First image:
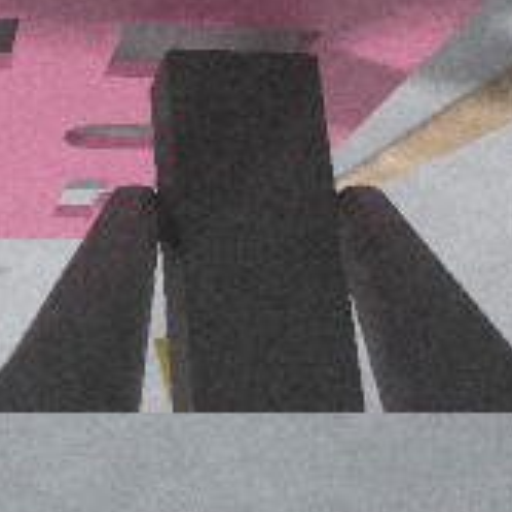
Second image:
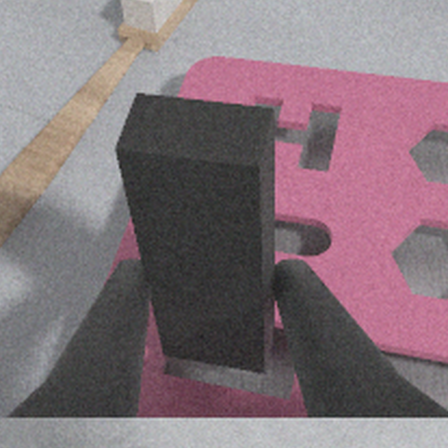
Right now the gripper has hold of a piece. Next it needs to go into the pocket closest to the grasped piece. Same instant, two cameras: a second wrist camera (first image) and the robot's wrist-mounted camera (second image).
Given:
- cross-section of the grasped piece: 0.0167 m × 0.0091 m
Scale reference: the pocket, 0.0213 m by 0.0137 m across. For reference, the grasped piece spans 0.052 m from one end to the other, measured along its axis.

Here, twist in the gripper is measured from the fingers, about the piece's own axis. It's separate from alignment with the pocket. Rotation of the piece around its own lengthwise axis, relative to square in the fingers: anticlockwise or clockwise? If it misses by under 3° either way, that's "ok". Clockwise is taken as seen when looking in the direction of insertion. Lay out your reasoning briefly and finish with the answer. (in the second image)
Across its tip, its midline runs from [175, 334] to [265, 350]
Square in the fingers, that would run from [174, 344] to [265, 340]
So it's rolled about 14° clockwise
Answer: Clockwise
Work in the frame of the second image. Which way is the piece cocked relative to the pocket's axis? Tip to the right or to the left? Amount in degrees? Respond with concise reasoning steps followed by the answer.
Tip at [219, 342]
50 mm back along its center line: [196, 138]
If it were straight, that would be at [200, 128]
The difference has a component of 4.6 px to the left
At about 8.54 px/mm, that's 4.6 / 8.54 = 0.5 mm
Its rear end leans asin(0.5 / 50) = 1° that way, so its tip points to the right
Answer: Right, 1°
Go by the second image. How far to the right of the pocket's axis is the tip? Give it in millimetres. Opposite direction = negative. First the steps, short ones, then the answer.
Tip at [219, 342], pocket at [233, 349]
Gap along the axis ≈ 1.3 mm
Pushed straight in, it lands at [220, 346]
Its miss has a component of 13.0 px to the left
Scale that way ≈ 6.03 px/mm
Offset = 13.0 / 6.03 = 2.2 mm
Answer: -2.2
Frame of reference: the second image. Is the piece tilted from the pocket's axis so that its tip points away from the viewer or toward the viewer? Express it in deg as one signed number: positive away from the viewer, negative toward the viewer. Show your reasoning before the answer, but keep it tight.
If it were straight, the piece would be seen about 30° from end-on
It's seen about 28° from end-on
Its rear end leans 30 - 28 = 2° toward the viewer, so its tip points away from the viewer
Answer: 2
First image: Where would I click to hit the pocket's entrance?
[210, 54]
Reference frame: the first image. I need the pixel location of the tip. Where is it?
[231, 66]
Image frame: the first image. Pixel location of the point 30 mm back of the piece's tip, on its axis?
[259, 338]
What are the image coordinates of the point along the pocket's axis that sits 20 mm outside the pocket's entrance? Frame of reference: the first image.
[225, 231]
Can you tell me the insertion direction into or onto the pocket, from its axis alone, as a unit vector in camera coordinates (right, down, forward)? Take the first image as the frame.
[-0.08, -0.93, 0.37]
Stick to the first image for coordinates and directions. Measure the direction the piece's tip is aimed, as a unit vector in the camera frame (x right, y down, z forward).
[-0.09, -0.91, 0.40]
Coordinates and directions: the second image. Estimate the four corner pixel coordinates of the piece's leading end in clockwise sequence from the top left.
[180, 315], [269, 330], [261, 370], [169, 354]
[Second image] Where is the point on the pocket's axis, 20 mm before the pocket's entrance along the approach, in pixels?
[228, 281]
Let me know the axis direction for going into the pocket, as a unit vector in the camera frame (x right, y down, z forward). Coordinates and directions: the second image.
[0.08, 0.63, 0.77]
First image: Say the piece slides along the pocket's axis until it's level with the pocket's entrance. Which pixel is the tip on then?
[230, 55]
